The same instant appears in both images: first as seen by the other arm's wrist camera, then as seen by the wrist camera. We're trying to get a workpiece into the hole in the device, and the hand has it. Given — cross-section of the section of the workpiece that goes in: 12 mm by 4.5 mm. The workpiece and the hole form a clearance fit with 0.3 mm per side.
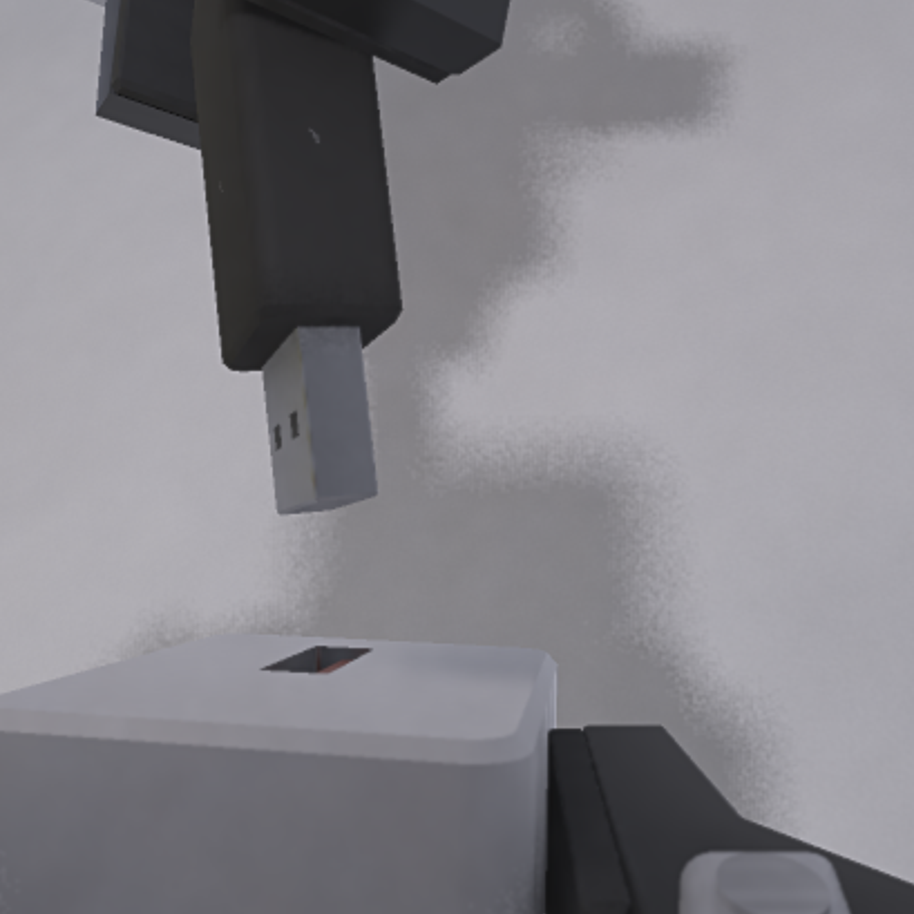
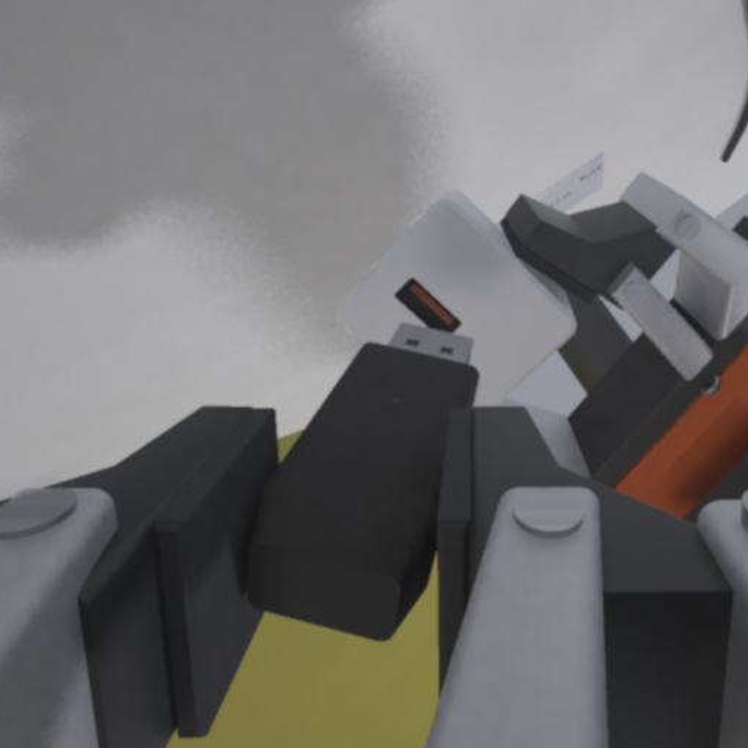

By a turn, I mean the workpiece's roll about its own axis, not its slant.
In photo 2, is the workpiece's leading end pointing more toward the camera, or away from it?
away

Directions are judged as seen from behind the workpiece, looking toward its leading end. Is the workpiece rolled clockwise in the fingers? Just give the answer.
yes

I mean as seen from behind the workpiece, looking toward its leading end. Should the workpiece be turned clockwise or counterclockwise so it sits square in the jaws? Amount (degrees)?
10° counterclockwise
